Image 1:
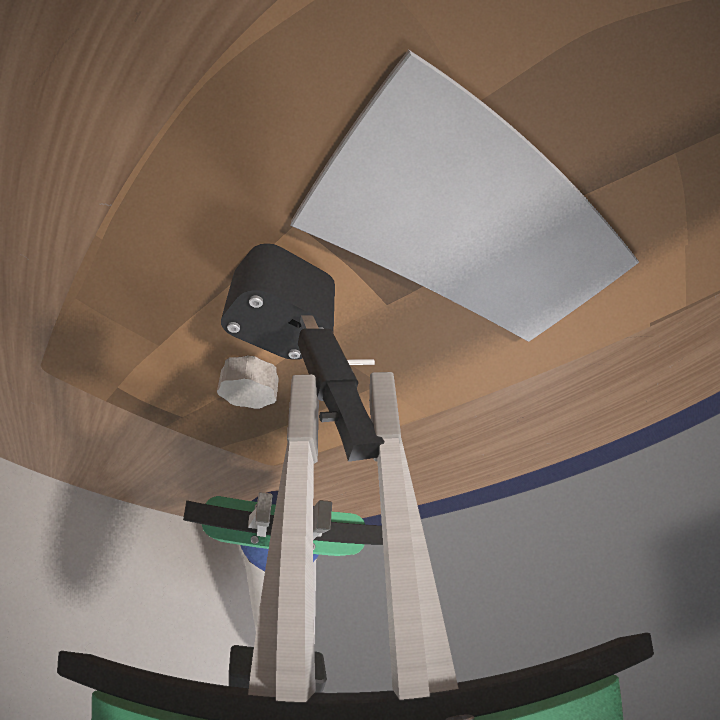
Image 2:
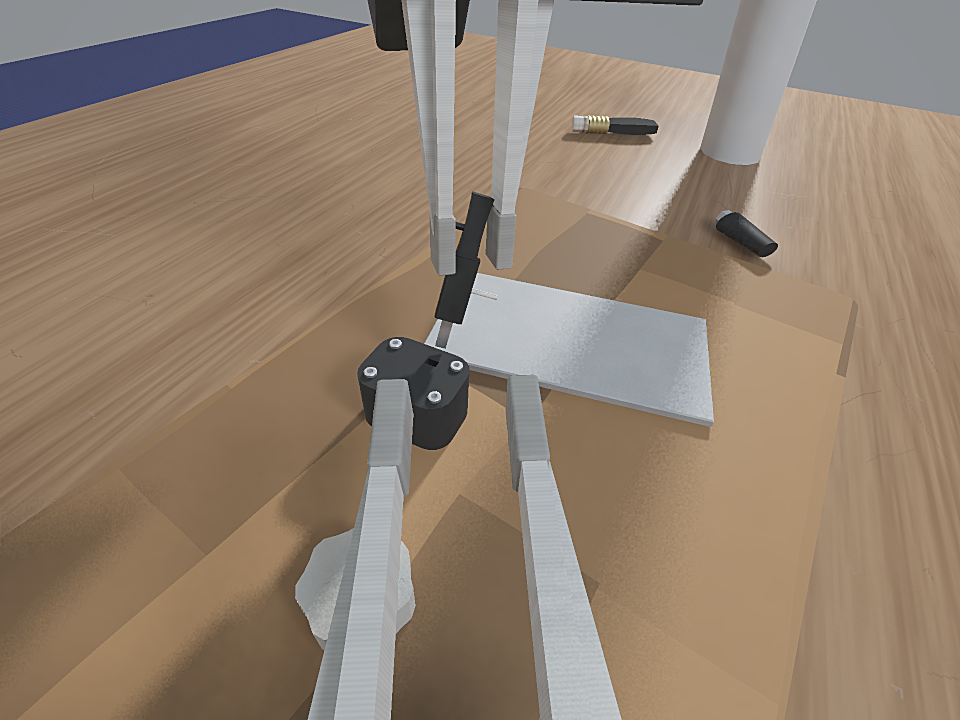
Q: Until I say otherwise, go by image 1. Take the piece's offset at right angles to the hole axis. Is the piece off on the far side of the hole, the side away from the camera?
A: No
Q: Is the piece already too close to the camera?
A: Yes
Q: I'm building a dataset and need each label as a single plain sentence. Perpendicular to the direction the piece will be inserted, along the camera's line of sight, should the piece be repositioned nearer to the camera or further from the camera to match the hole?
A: It should be repositioned further from the camera.
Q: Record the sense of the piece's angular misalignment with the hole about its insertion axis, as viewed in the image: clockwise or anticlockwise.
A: anticlockwise
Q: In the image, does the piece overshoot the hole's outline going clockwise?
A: No.
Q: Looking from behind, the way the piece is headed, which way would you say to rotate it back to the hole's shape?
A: Clockwise.
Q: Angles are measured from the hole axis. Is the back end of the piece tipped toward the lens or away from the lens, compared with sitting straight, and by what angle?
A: Toward the lens, 19°
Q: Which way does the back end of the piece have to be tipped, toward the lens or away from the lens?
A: Away from the lens
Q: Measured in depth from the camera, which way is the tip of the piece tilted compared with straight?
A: Away from the camera
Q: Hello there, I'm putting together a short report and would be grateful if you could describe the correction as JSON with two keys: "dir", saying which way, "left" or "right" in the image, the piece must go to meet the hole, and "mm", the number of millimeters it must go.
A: {"dir": "left", "mm": 3.3}
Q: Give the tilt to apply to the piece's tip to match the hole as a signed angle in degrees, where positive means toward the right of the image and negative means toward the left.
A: +16°
